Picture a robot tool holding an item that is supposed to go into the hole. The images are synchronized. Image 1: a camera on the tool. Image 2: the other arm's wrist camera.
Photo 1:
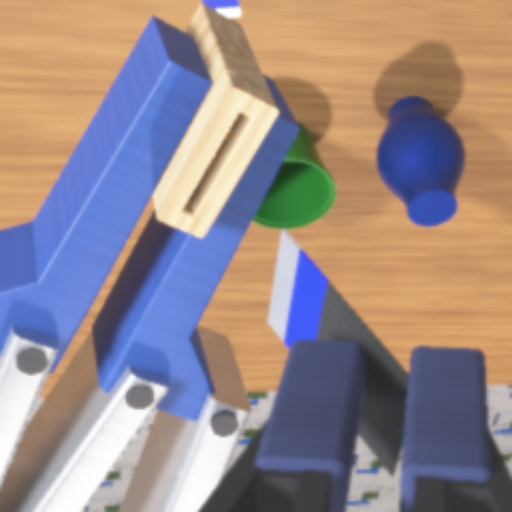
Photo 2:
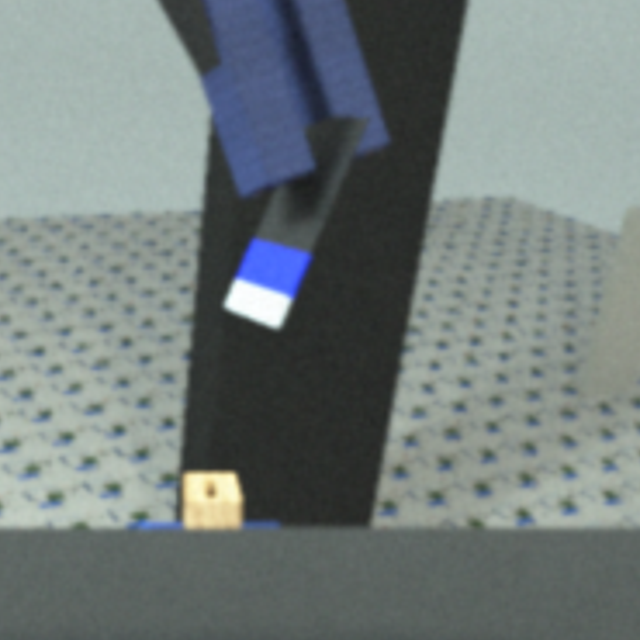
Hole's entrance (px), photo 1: (216, 165)
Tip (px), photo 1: (276, 277)
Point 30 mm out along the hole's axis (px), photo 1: (251, 281)
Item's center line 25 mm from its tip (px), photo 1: (388, 413)
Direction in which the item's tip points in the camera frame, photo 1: [-0.57, -0.67, 0.48]
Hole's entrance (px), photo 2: (211, 486)
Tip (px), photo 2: (251, 316)
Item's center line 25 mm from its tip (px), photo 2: (327, 141)
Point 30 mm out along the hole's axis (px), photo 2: (212, 269)
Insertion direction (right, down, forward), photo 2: [0.00, 0.98, 0.18]
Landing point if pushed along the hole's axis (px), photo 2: (249, 487)
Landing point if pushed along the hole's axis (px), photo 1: (246, 188)
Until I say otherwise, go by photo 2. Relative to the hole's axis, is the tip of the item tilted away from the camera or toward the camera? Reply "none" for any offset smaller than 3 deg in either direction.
none
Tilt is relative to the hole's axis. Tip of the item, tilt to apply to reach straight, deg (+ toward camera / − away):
-2.0°
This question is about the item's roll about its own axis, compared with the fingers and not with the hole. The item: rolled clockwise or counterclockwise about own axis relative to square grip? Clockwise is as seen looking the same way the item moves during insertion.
Clockwise
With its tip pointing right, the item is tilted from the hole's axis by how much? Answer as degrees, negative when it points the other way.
-23.1
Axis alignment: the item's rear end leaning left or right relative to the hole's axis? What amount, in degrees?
Right, 23.1 deg
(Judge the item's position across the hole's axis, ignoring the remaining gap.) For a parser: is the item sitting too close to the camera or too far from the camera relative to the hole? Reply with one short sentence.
It is too close to the camera.
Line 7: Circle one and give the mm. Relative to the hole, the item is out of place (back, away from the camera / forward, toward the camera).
Forward, toward the camera, 1.0 mm
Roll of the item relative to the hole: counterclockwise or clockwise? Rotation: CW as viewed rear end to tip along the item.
Counterclockwise
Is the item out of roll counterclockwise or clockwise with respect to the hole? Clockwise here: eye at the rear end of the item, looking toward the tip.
Counterclockwise
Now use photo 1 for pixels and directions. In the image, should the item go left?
Yes
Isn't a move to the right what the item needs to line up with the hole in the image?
No
